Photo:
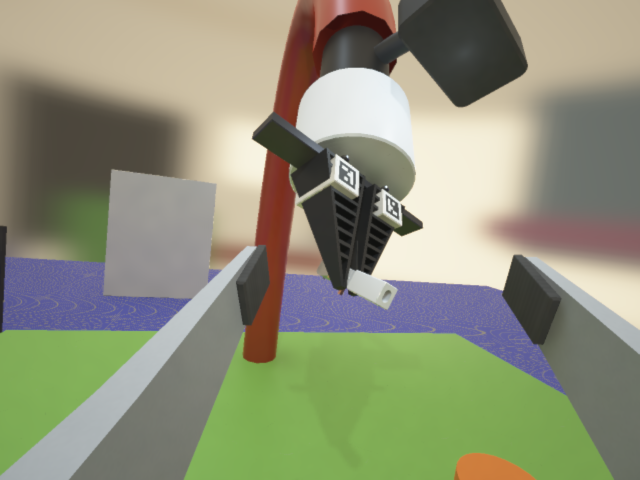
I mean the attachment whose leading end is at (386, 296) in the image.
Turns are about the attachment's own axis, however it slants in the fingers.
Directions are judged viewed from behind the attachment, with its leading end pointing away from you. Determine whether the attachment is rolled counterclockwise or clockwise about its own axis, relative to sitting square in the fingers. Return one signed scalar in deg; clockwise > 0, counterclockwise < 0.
-5
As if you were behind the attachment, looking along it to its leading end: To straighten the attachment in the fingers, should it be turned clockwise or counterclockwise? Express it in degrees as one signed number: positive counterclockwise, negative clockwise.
-5
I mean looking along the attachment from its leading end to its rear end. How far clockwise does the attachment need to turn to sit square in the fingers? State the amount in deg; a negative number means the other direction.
-5
